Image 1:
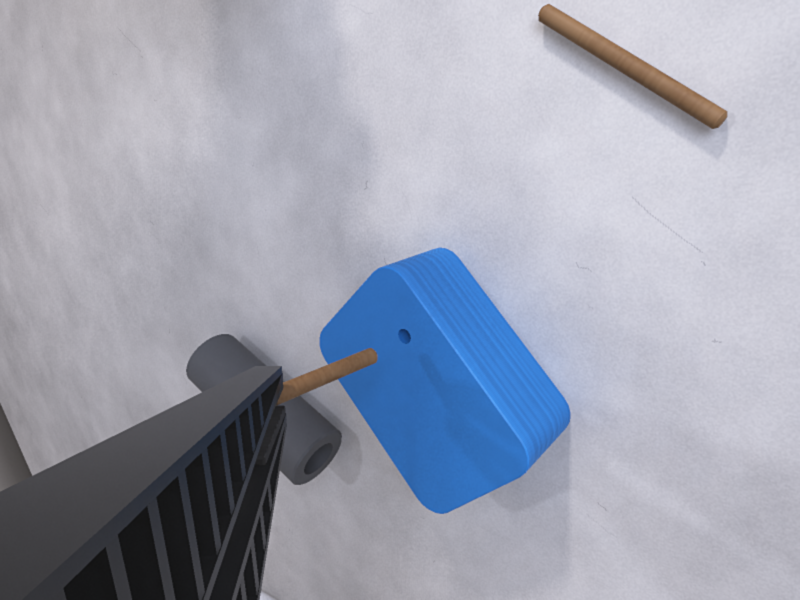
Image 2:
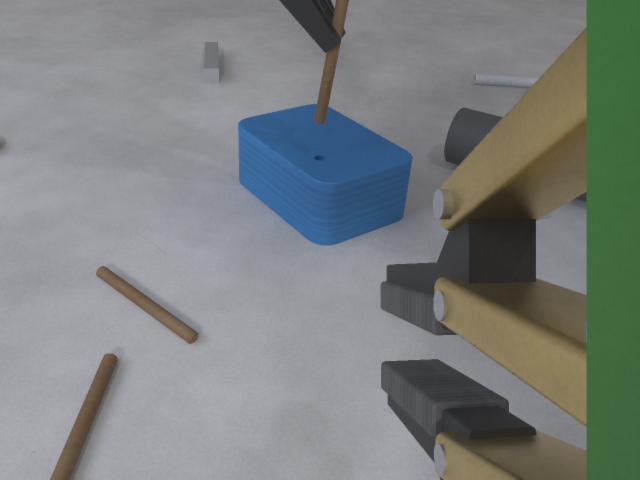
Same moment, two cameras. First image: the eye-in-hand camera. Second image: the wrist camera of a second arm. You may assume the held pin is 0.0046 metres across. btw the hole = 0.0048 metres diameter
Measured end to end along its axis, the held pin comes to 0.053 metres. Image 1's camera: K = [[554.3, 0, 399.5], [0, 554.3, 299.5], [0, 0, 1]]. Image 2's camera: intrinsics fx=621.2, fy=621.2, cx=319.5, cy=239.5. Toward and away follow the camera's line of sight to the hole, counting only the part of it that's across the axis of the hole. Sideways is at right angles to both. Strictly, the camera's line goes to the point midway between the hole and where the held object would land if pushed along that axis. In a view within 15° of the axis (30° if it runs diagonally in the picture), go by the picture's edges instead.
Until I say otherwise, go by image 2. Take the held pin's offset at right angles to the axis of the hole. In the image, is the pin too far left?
Yes
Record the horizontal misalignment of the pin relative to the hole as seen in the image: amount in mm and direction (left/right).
1 mm left
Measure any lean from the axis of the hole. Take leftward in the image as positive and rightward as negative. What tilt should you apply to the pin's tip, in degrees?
-7°
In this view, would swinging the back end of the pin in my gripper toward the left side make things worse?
No
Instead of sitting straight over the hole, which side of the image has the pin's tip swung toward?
Left
